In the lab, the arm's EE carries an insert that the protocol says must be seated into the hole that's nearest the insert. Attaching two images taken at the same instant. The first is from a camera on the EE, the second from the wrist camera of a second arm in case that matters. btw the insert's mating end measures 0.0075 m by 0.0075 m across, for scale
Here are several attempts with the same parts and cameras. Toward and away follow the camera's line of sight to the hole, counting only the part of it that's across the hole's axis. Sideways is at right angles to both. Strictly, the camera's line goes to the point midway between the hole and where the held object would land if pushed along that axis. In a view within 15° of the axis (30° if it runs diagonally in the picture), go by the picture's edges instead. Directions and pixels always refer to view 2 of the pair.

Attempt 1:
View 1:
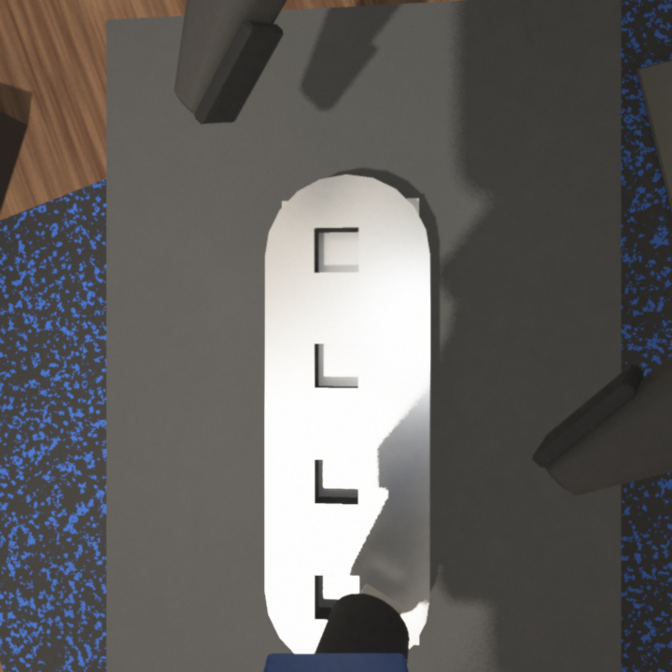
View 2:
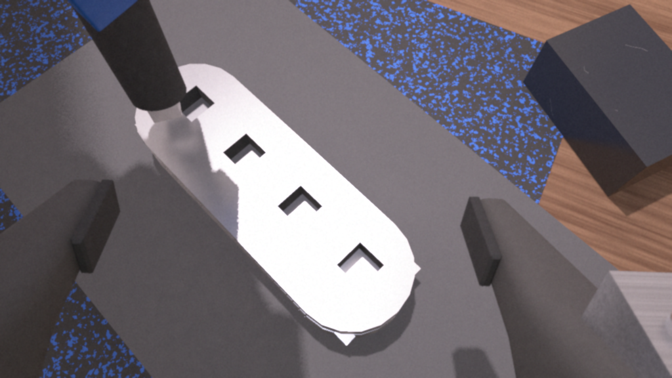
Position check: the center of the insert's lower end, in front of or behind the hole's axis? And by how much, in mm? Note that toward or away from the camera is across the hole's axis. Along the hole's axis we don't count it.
1.9 mm in front
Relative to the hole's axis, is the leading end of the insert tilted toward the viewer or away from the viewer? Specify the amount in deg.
0 degrees
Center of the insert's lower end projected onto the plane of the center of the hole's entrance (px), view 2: (172, 119)

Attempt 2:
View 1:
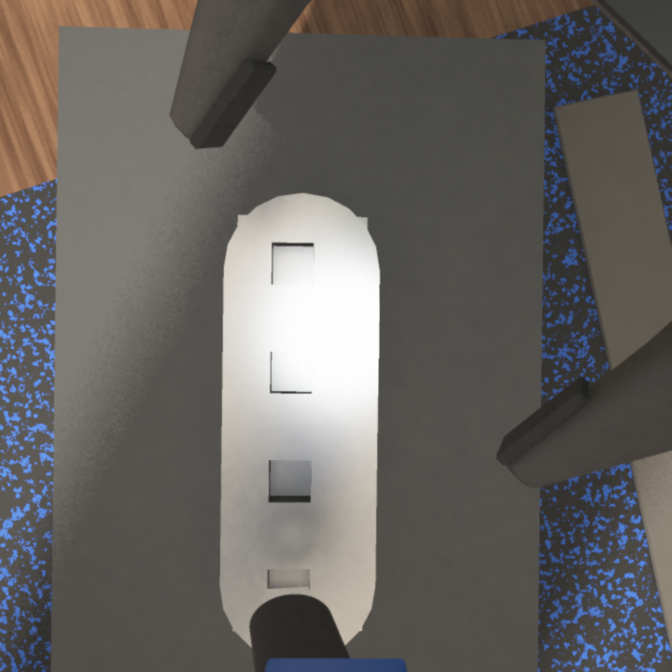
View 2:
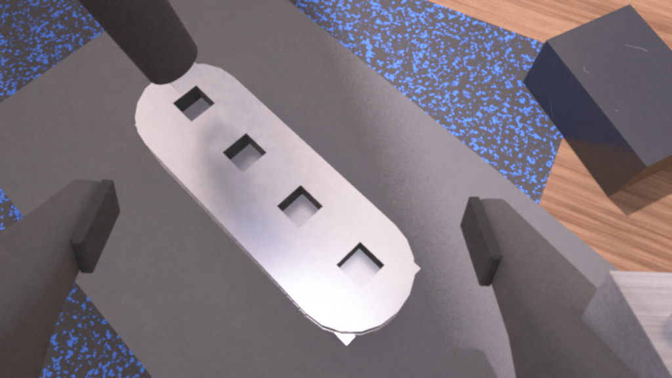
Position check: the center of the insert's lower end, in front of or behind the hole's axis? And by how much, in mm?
2.2 mm in front
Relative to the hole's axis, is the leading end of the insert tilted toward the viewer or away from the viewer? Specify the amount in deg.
2 degrees away
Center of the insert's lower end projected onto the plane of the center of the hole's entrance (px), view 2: (198, 108)
